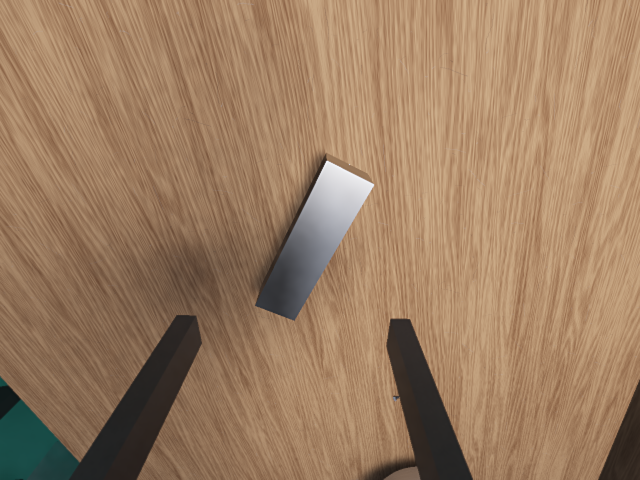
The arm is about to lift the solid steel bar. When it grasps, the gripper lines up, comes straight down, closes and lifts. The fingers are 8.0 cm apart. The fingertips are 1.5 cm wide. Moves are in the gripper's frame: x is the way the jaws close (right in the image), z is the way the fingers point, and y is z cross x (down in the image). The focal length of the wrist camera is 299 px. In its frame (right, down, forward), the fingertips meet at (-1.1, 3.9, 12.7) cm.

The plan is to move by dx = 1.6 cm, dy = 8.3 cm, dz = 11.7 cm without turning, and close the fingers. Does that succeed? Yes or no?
No
